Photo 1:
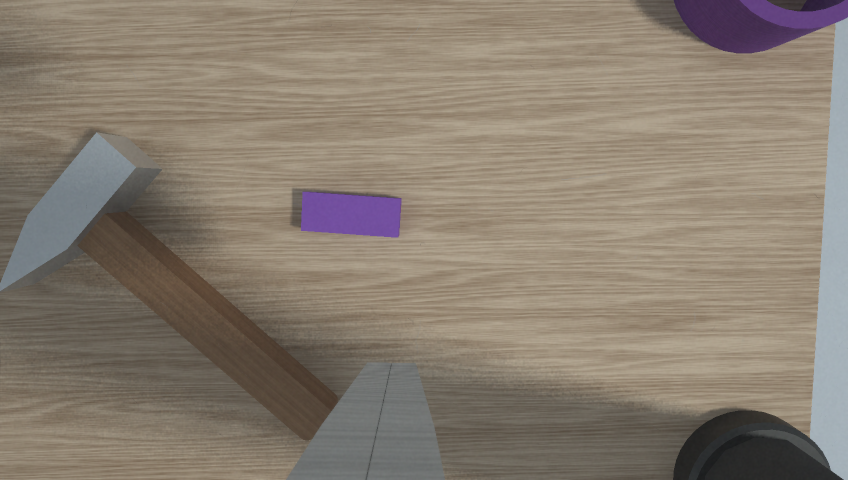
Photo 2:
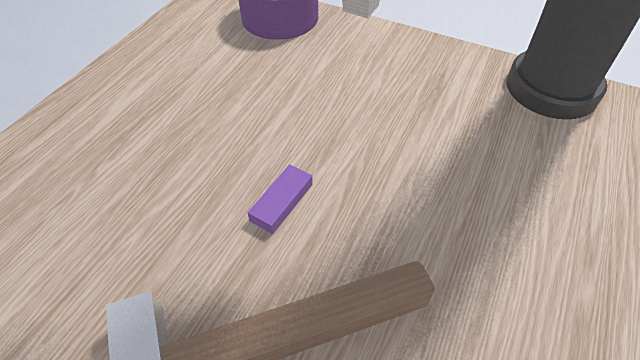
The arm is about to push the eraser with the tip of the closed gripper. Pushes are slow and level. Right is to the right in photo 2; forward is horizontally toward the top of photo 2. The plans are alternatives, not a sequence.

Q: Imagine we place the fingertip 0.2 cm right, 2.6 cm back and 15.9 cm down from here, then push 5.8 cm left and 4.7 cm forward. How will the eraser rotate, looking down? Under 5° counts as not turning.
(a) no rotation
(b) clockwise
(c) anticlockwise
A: c

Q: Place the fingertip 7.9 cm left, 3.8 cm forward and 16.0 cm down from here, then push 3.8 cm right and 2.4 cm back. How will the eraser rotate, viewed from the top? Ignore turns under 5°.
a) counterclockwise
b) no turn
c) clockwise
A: c

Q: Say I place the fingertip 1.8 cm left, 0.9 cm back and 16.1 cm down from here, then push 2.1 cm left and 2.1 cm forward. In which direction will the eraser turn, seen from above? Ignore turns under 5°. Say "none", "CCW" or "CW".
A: CCW
